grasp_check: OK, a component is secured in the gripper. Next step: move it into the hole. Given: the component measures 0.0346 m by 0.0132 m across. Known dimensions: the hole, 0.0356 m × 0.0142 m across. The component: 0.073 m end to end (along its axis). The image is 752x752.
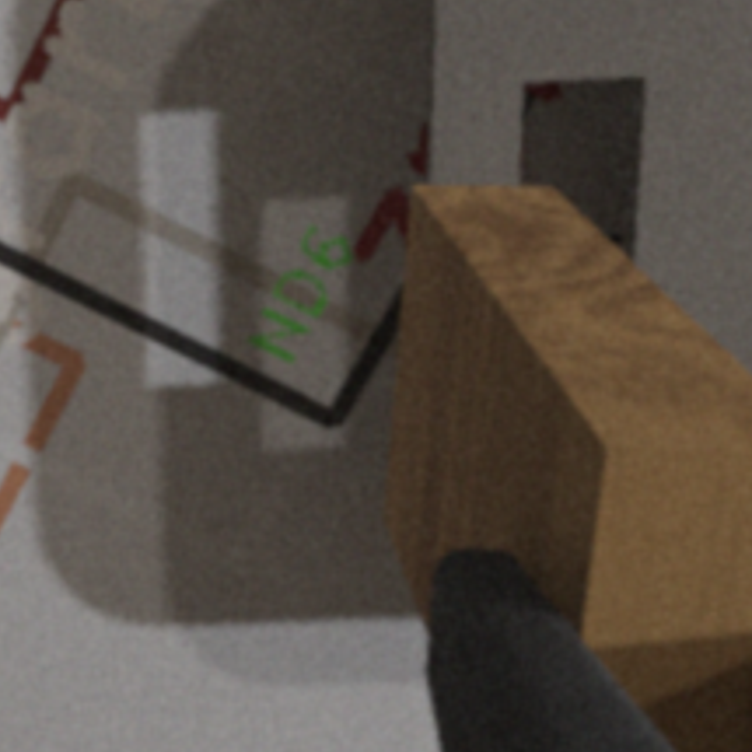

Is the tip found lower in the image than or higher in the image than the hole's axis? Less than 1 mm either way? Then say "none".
lower
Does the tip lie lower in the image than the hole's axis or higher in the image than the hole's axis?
lower
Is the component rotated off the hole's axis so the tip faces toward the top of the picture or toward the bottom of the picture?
up
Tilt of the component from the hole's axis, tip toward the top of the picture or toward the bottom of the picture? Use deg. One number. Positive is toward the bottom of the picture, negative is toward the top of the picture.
-3
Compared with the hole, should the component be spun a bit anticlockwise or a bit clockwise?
anticlockwise
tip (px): [464, 358]
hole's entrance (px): [576, 230]
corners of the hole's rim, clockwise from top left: [523, 82], [646, 76], [627, 371], [510, 375]
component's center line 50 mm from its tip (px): [588, 561]
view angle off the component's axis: 21 degrees
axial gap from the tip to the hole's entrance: 43.5 mm
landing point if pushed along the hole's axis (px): [394, 269]
